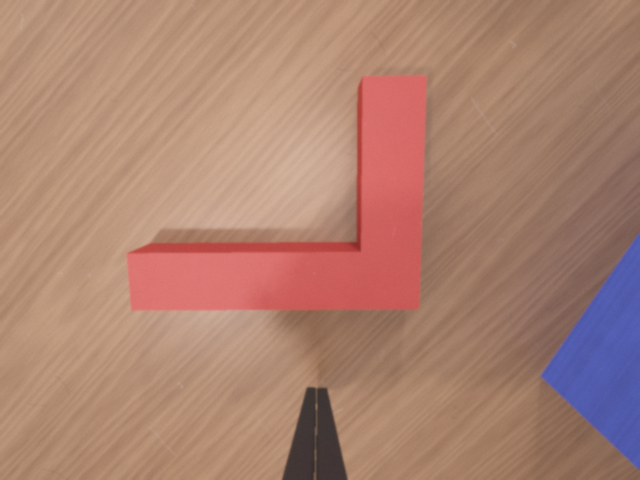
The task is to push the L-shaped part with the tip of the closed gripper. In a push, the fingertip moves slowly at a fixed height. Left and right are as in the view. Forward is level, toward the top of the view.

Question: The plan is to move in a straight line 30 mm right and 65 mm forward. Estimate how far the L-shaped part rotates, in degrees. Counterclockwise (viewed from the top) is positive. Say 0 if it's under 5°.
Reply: 32

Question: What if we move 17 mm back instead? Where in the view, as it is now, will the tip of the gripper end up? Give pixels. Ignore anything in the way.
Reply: (316, 447)
